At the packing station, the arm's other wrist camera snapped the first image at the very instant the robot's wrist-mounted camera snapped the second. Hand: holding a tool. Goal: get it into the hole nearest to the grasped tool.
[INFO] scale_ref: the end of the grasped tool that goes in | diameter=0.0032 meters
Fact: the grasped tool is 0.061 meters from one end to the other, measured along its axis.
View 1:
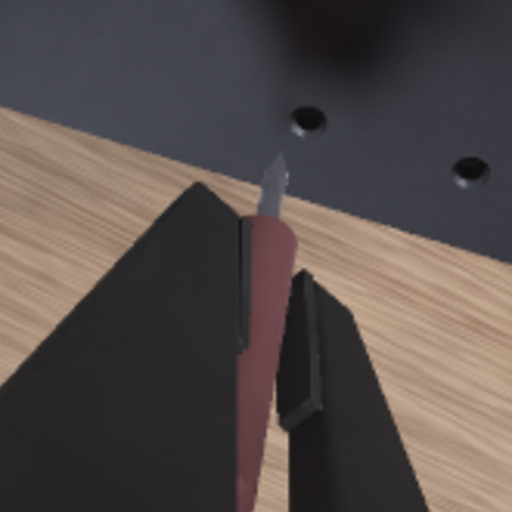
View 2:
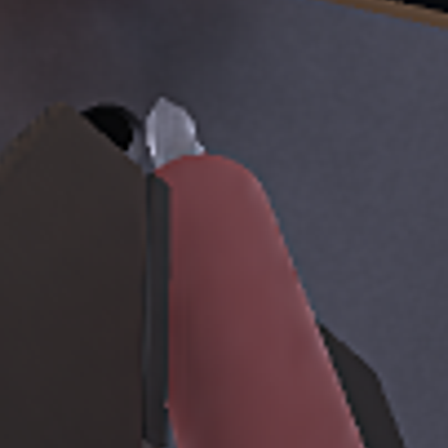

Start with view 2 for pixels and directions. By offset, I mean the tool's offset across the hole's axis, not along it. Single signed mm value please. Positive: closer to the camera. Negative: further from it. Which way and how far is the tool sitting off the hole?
2.8

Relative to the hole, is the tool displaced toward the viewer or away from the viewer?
Toward the viewer

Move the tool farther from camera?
Yes

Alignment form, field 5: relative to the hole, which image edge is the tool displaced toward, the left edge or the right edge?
Right edge

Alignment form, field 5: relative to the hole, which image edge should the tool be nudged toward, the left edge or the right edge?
Left edge

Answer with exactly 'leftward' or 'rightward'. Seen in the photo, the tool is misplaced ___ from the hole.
rightward
